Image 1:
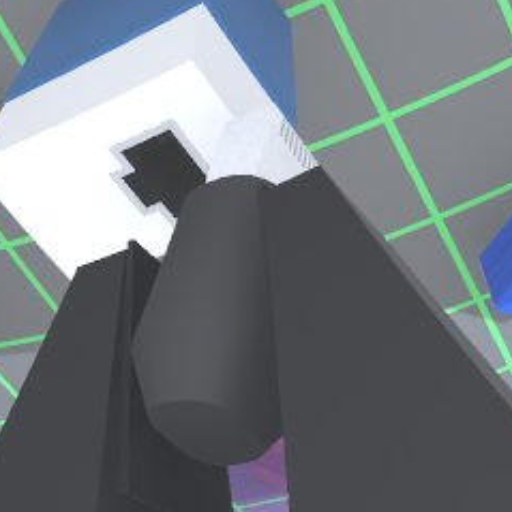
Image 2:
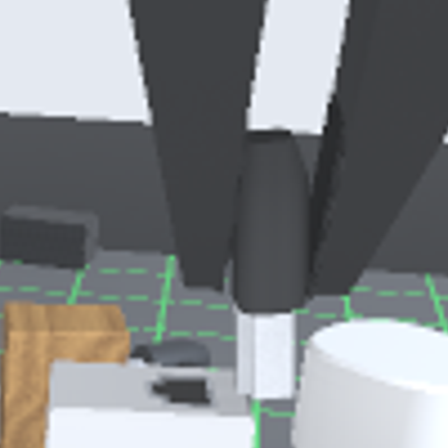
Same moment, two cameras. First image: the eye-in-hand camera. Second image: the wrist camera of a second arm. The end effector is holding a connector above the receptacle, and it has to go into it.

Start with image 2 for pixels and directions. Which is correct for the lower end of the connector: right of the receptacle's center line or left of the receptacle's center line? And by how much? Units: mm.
right, 14 mm
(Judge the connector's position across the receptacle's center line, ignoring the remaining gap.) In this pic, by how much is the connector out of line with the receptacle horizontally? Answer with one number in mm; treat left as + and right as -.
-14 mm
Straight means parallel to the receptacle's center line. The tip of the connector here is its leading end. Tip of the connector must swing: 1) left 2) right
1
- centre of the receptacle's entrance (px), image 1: [172, 175]
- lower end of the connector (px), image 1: [275, 147]
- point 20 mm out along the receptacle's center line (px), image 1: [152, 282]
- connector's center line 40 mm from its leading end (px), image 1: [208, 424]
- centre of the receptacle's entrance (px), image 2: [186, 391]
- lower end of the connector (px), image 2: [269, 387]
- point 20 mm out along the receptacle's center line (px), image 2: [200, 275]
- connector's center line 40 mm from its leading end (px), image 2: [268, 142]
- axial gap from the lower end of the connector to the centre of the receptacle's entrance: 2 mm
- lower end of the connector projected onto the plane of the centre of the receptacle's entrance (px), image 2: [267, 398]
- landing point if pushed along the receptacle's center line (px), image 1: [275, 138]
